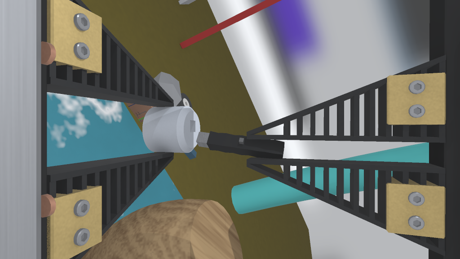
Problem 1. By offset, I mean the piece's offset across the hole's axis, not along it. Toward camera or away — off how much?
8 mm toward the camera.

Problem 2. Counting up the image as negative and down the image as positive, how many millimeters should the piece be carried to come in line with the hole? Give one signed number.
-6 mm

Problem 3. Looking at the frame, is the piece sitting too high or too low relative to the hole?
Too low

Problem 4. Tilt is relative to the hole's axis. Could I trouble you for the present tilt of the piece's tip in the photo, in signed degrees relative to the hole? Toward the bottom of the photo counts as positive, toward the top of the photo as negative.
-7°

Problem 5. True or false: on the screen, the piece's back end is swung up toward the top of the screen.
False

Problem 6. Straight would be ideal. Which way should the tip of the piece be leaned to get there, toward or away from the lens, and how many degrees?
Away from the lens, 4°

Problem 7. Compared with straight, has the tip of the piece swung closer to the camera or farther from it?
closer
